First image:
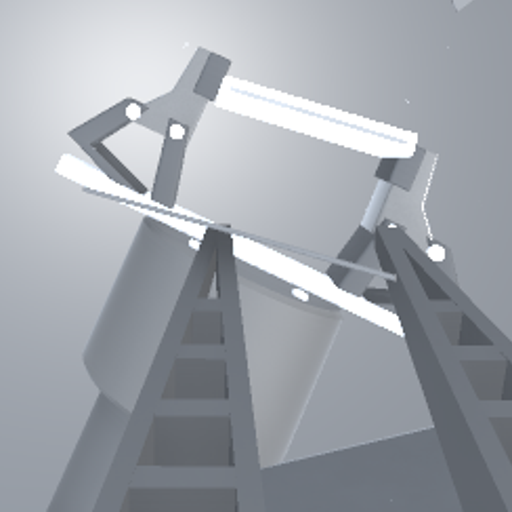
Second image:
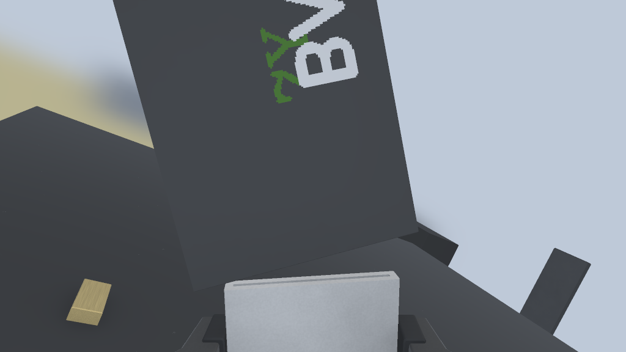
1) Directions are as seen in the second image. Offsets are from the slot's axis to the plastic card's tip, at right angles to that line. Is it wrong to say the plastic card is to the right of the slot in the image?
Yes
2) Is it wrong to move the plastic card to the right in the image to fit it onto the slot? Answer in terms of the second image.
No
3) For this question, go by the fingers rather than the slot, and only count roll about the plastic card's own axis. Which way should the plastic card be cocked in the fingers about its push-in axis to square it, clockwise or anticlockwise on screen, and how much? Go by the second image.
anticlockwise, 15°
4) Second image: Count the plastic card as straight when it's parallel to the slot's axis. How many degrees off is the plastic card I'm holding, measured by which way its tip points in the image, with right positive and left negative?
12°
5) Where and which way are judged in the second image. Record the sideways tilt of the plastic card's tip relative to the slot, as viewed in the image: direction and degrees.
Right, 12°
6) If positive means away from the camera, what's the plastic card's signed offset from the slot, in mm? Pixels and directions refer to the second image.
-37.8 mm
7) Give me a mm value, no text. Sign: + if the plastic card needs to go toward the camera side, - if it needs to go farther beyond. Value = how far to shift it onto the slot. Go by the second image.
-37.8
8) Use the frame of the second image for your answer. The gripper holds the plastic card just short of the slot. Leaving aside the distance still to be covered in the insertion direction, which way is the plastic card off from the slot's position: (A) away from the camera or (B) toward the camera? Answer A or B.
B
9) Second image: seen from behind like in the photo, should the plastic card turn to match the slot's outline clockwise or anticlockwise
clockwise
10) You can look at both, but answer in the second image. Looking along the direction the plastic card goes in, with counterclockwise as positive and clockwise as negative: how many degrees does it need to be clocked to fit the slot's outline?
-2°
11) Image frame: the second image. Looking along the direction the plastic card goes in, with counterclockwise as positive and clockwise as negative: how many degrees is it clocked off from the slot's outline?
2°
